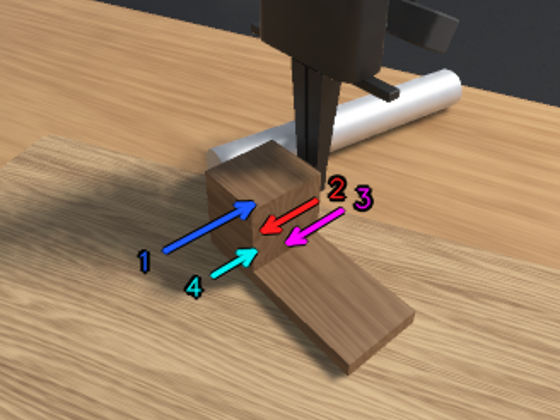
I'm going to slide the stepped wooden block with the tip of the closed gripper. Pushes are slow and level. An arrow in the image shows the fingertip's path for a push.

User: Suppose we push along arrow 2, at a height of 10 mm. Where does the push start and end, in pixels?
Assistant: From [315, 201] to [263, 230]

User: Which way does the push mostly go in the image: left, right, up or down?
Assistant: left

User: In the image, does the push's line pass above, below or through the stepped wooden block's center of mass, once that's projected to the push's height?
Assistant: Above it

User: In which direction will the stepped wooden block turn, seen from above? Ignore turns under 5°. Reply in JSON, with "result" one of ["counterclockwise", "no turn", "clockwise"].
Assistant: {"result": "counterclockwise"}
